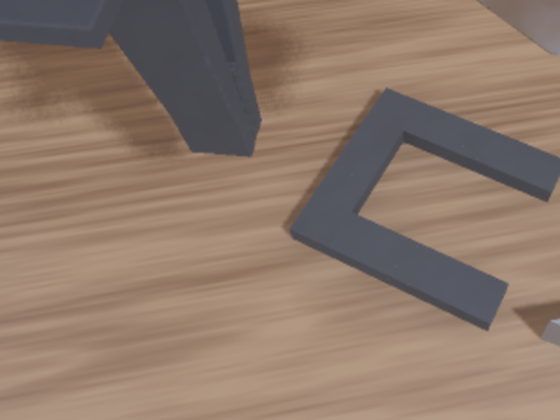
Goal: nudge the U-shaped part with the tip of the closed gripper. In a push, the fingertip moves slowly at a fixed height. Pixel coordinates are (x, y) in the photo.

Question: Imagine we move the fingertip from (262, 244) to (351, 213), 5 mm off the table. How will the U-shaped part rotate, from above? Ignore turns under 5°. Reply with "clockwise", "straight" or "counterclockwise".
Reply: straight
